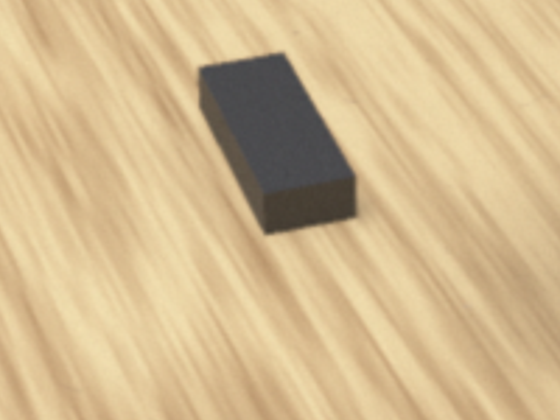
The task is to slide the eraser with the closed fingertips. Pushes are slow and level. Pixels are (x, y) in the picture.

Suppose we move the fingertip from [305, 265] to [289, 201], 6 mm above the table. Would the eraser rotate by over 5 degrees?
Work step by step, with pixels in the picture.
In the picture, it goes mostly up.
The center of mass is at [274, 140].
The push's line passes through the center of mass.
Pushing up, through the center of mass, slides it with almost no turn.
Answer: No
